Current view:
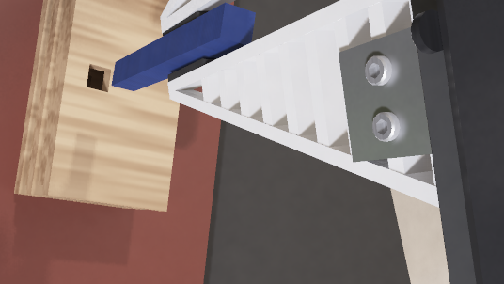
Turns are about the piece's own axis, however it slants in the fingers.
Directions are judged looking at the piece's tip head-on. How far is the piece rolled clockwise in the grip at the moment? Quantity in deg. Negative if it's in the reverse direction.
-16
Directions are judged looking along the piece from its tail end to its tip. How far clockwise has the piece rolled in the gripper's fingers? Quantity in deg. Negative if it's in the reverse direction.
16
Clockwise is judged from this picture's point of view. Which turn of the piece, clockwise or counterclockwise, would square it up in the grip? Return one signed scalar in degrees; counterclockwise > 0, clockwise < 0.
16
